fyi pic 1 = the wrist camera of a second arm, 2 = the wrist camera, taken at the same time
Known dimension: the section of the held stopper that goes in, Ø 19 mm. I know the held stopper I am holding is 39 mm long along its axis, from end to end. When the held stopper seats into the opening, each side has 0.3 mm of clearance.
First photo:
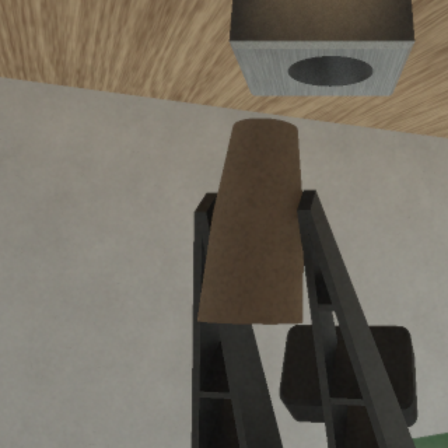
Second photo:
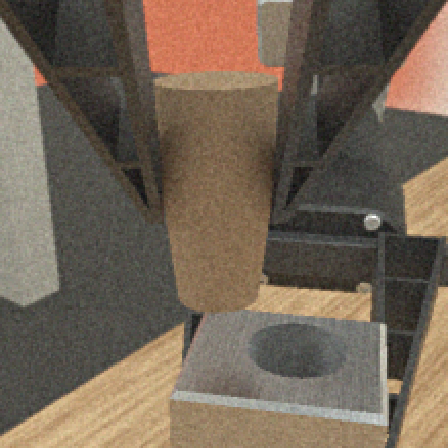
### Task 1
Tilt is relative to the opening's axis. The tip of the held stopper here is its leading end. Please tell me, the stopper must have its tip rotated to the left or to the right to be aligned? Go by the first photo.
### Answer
To the left.
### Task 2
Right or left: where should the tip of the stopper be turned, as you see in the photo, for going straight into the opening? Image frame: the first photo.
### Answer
left
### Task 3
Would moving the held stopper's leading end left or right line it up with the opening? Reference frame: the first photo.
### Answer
Right
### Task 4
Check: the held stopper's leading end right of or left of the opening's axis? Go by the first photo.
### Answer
Left
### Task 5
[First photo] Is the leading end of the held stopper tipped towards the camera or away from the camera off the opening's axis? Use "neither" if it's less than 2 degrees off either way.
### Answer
Away
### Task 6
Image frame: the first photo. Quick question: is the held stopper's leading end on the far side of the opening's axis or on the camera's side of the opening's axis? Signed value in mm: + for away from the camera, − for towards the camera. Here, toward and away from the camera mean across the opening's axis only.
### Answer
+4.4
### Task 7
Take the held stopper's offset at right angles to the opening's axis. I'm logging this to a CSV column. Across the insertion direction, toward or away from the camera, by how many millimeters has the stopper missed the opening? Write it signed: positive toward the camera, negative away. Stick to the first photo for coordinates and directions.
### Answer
-4.4
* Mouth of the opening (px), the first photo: (330, 72)
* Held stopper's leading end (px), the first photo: (265, 128)
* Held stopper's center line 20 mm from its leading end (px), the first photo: (258, 220)
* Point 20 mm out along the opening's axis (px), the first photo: (331, 159)
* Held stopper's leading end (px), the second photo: (218, 295)
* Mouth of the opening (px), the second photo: (297, 348)
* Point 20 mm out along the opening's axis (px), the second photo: (303, 255)
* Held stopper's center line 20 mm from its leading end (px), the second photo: (217, 190)
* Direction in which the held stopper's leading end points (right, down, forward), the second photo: [0.02, 0.90, 0.43]
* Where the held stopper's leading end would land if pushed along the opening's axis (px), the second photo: (218, 350)
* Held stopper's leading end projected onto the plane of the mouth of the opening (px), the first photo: (267, 77)
